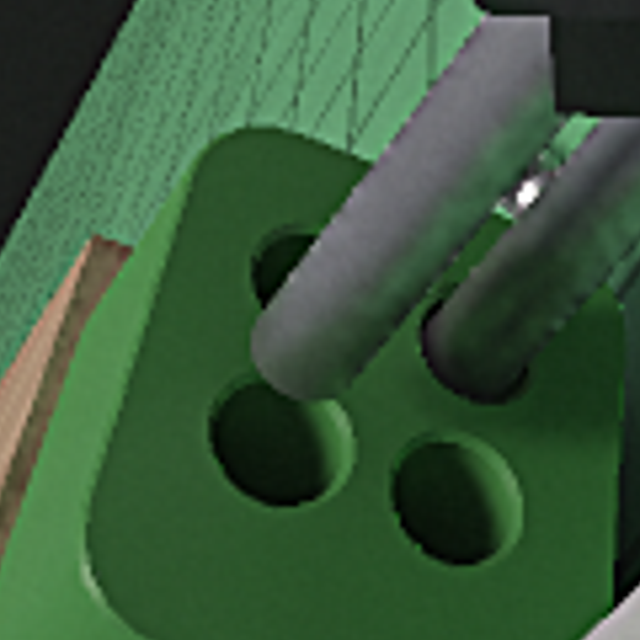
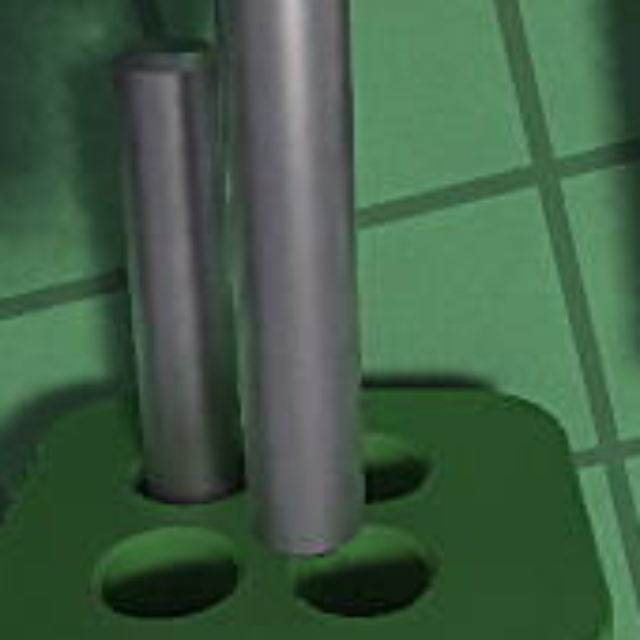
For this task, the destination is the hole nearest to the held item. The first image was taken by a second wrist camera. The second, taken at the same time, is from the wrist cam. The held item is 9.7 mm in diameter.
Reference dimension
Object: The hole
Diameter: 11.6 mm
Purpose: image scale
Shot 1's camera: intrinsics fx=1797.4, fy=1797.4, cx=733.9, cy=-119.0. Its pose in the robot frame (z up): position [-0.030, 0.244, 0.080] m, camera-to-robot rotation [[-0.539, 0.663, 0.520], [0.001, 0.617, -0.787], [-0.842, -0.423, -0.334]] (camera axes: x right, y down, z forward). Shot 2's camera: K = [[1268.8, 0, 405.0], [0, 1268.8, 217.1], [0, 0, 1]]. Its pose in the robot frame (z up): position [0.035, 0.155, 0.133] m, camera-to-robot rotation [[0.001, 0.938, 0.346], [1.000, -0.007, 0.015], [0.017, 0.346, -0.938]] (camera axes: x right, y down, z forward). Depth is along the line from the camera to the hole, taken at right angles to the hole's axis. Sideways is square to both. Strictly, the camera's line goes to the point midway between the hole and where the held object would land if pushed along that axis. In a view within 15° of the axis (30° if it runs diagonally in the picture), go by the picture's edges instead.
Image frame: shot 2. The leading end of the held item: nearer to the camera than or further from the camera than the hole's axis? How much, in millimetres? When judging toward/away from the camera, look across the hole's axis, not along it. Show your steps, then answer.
Shot 2: leading end at (307, 533), hole at (362, 568)
Shot 1: leading end at (298, 359), hole at (282, 437)
Let g be the gap along the axis, d the offset away from shot 2's camera, and s the offset to the right in shot 2
s ≈ -4.5 mm
In shot 2 it looks 2.9 mm out along the axis: 0.81 g + 0.58 d + 0.01 s = 2.9
In shot 1 it looks -3.1 mm across the axis (right is positive): 0.9 d + 0.44 s = -3.1
Solving: g = 4.5 mm, d = -1.2 mm
Answer: nearer, 1.2 mm
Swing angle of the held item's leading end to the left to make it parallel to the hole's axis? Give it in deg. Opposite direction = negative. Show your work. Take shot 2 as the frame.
Leading end at (307, 533)
30 mm back along its center line: (291, 193)
If it were straight, that would be at (296, 193)
The difference has a component of 5.0 px to the left
At about 13.34 px/mm, that's 5.0 / 13.34 = 0.4 mm
Its back end leans asin(0.4 / 30) = 1° that way, so its leading end points to the right
Answer: 1
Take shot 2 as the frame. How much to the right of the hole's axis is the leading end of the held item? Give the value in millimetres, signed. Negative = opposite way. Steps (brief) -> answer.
Leading end at (307, 533), hole at (362, 568)
Gap along the axis ≈ 4.6 mm
Pushed straight in, it lands at (309, 579)
Its miss has a component of 53.5 px to the left
Scale that way ≈ 11.76 px/mm
Offset = 53.5 / 11.76 = 4.5 mm
Answer: -4.5
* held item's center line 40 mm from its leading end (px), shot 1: (526, 69)
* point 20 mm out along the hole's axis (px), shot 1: (386, 309)
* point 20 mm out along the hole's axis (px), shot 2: (359, 358)
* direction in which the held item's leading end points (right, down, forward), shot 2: [0.01, 0.94, 0.34]
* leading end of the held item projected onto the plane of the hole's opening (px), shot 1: (276, 387)
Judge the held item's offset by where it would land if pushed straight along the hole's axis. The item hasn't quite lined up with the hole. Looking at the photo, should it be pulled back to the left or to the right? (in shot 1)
It should be pulled back to the right.
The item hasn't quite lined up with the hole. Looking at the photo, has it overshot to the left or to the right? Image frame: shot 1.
It has overshot to the left.
